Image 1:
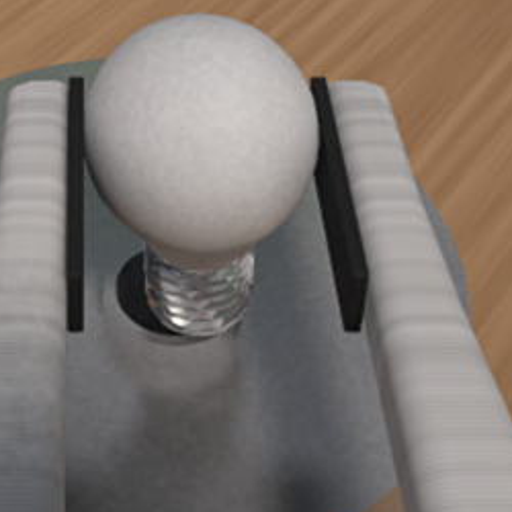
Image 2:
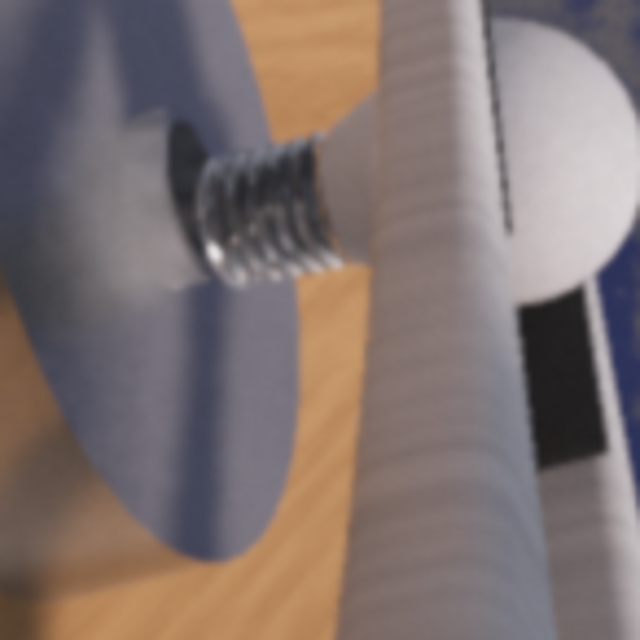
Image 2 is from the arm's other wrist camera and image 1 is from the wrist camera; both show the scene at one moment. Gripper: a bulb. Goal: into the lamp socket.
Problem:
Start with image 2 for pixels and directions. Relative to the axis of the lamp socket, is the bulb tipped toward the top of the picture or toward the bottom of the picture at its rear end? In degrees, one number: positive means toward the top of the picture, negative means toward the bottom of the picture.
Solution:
-2

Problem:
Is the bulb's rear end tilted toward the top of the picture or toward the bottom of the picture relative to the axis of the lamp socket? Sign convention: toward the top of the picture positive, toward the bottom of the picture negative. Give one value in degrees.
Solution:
-2

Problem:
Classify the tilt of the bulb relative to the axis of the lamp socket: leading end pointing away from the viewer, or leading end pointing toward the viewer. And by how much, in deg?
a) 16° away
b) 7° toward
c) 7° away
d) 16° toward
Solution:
c

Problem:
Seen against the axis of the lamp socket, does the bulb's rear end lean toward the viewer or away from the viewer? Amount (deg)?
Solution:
7° toward

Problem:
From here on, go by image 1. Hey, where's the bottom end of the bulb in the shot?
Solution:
x=198, y=291

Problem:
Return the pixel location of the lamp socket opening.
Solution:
x=172, y=289

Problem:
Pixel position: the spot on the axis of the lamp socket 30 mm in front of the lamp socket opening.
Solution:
x=182, y=83

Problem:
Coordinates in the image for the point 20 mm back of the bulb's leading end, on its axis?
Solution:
x=199, y=173

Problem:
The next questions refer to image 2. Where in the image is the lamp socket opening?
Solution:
x=195, y=190

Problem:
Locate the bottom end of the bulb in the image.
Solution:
x=226, y=222

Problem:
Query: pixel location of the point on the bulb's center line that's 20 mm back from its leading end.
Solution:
x=434, y=175

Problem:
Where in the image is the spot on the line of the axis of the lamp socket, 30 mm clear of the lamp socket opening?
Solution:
x=514, y=99

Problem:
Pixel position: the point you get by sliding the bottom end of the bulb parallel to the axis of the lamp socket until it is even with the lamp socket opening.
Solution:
x=205, y=228

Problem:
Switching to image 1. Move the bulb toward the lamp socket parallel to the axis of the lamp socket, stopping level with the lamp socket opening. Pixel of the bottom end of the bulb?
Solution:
x=197, y=304
